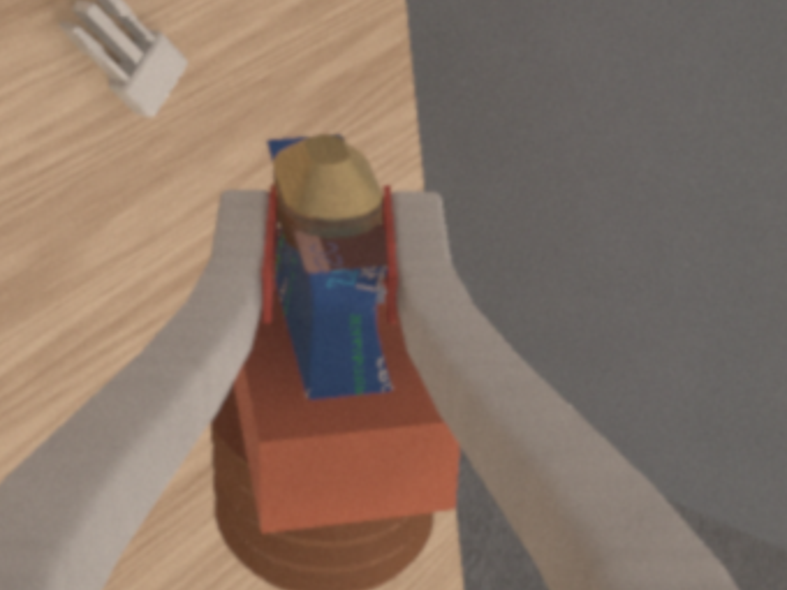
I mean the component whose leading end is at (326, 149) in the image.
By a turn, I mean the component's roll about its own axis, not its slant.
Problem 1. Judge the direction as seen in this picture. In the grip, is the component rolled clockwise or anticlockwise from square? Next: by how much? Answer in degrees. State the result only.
11° anticlockwise

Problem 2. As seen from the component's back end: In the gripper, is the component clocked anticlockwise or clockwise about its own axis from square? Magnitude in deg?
11° clockwise

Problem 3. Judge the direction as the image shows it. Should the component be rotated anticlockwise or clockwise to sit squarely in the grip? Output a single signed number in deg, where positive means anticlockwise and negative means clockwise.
-11

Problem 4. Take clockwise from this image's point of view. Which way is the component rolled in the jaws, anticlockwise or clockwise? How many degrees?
11° anticlockwise
